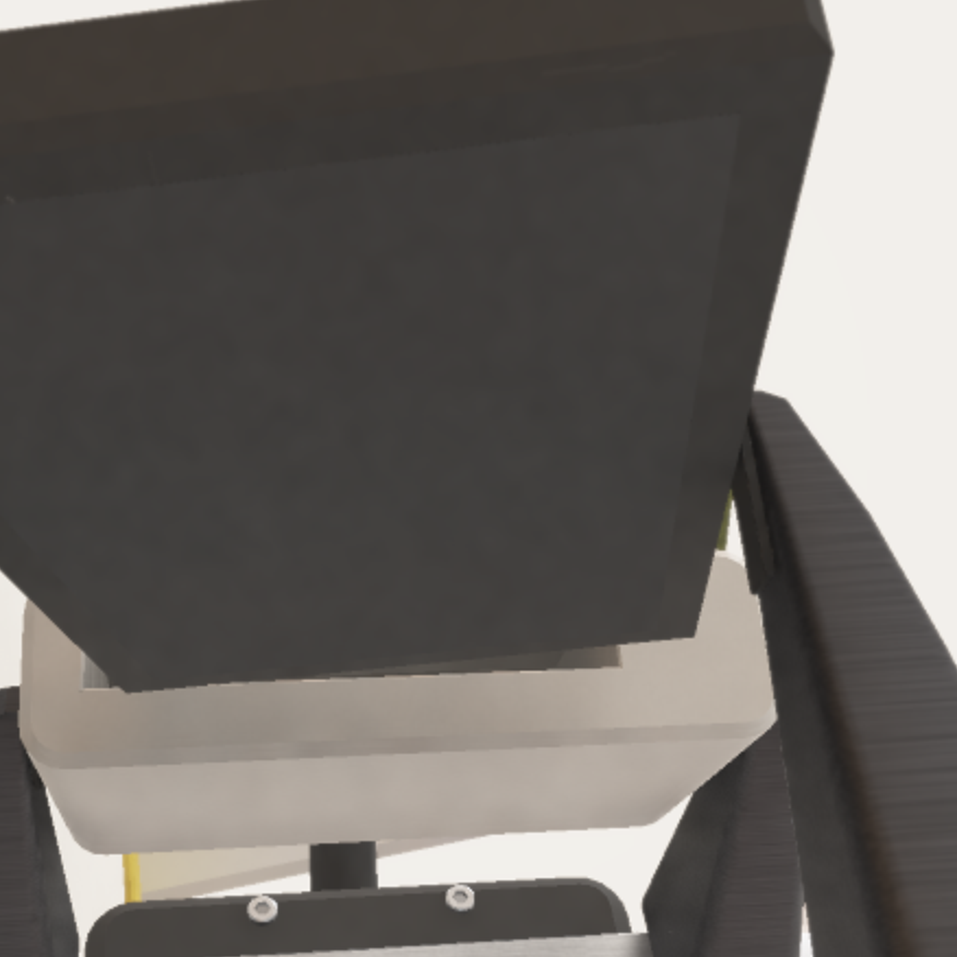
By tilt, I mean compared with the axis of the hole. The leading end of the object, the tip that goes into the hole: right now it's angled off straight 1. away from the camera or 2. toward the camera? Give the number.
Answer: 1

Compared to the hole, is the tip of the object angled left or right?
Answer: Right.

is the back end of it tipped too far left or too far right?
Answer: left

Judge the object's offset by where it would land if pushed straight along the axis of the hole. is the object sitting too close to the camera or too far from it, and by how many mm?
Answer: too close to the camera, 4.1 mm

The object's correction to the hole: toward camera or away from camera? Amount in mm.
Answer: Away from camera, 4.1 mm.

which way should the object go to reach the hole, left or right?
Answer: left
